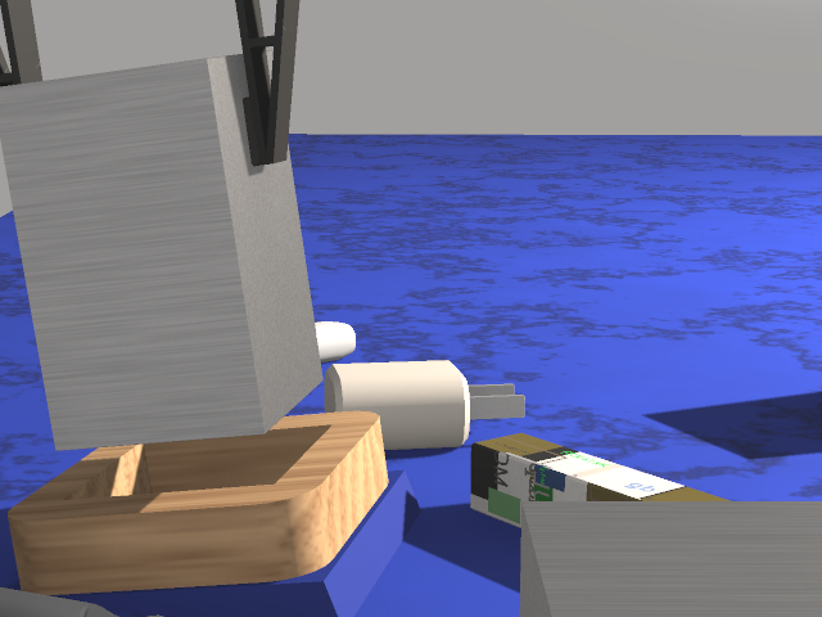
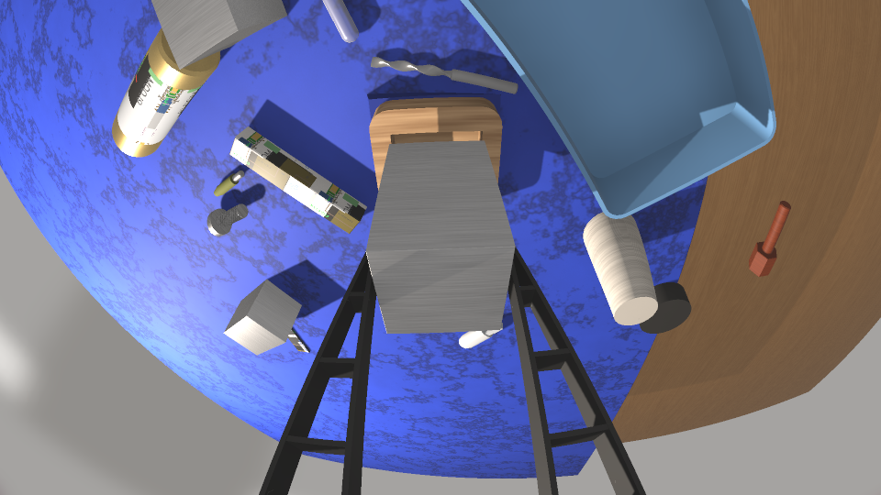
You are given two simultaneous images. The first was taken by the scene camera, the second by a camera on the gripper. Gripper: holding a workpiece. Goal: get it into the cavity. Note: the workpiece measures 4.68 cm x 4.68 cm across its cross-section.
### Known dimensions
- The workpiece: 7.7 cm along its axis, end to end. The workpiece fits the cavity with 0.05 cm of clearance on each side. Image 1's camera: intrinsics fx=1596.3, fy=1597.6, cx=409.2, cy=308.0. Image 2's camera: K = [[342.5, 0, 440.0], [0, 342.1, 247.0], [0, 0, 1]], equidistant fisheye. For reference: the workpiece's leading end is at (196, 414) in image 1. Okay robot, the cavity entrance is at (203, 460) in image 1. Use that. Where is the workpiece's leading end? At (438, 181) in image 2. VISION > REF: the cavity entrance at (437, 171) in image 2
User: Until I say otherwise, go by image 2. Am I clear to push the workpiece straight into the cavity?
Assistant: Yes. It's lined up and straight, so push it straight in.
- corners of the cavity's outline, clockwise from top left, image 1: (61, 500), (143, 440), (332, 424), (274, 484)
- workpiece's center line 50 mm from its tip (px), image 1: (160, 192)
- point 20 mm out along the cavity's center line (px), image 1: (189, 373)
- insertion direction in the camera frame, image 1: [0.14, 0.98, 0.16]
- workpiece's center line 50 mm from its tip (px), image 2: (440, 245)
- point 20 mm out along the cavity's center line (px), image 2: (438, 191)
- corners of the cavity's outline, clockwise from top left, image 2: (390, 134), (482, 131), (479, 205), (399, 208)
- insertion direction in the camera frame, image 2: [-0.02, -0.68, 0.73]
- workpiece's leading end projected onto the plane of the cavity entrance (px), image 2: (437, 171)
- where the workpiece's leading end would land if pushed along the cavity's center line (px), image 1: (203, 460)
